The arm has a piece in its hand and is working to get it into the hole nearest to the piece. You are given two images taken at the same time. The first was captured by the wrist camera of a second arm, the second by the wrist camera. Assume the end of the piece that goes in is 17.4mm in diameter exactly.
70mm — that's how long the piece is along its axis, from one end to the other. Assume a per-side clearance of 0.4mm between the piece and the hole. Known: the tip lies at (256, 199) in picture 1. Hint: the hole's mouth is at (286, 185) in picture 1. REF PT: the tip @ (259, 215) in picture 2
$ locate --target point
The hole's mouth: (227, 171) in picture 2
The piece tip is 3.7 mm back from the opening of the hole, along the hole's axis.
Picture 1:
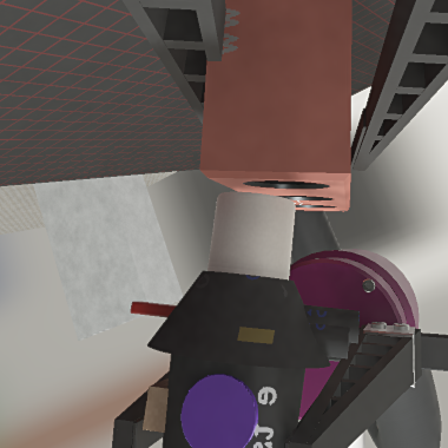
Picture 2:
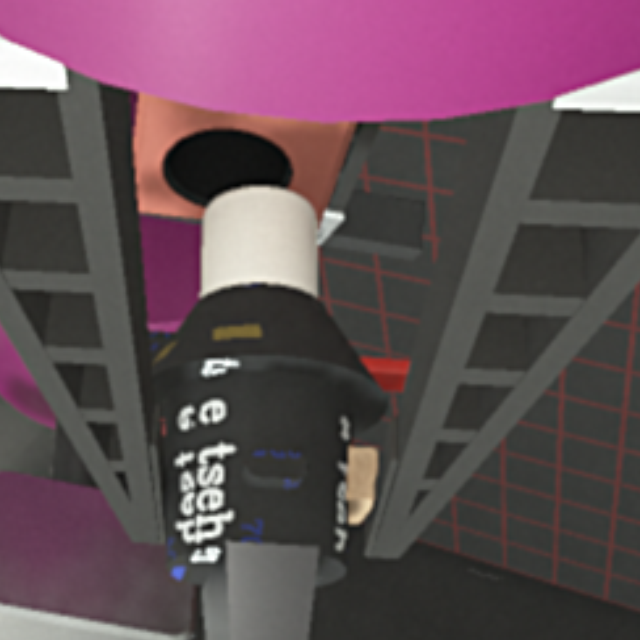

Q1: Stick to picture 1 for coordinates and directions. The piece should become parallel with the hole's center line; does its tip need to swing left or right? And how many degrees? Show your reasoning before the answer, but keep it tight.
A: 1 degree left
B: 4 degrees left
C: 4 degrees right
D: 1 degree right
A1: Tip at (256, 199)
30 mm back along its center line: (240, 345)
If it were straight, that would be at (250, 344)
The difference has a component of 9.9 px left
At about 4.83 px/mm, that's 9.9 / 4.83 = 2.0 mm
Its back end leans asin(2.0 / 30) = 4° that way, so its tip points right
Answer: B

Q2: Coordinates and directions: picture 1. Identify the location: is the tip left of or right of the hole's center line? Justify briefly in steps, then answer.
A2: Tip at (256, 199), hole at (286, 185)
Gap along the axis ≈ 3.7 mm
Pushed straight in, it lands at (257, 182)
Its miss has a component of 29.2 px left
Scale that way ≈ 4.43 px/mm
Offset = 29.2 / 4.43 = 6.6 mm
Answer: Left

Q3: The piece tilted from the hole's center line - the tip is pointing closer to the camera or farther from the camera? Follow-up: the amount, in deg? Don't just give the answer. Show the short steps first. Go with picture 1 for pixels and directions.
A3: If it were straight, the piece would be seen about 86° from end-on
It's seen about 81° from end-on
Its back end leans 86 - 81 = 5° closer to the camera, so its tip points farther from the camera
Answer: 5 degrees farther

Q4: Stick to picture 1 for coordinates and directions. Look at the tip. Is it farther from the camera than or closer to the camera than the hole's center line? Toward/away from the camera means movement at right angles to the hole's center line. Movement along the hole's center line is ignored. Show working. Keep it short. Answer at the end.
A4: Picture 1: tip at (256, 199), hole at (286, 185)
Picture 2: tip at (259, 215), hole at (227, 171)
Let g be the gap along the axis, d the offset away from picture 1's camera, and s the offset to the right in picture 1
s ≈ -6.6 mm
In picture 1 it looks 3.3 mm out along the axis: 1.0 g + 0.09 d = 3.3
In picture 2 it looks 6.2 mm out along the axis: 0.79 g - 0.6 d - 0.14 s = 6.2
Solving: g = 3.7 mm, d = -4.0 mm
Answer: Closer
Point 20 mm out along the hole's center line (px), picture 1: (283, 275)
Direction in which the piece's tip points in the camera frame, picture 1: [0.10, -0.95, 0.31]
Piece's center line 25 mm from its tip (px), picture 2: (258, 365)
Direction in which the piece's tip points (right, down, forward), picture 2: [0.03, -0.94, 0.35]
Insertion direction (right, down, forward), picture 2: [0.08, -0.89, 0.45]
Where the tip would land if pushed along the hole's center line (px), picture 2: (261, 196)

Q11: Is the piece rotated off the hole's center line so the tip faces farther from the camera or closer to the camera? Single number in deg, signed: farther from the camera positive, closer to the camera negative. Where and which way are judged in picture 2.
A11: -6
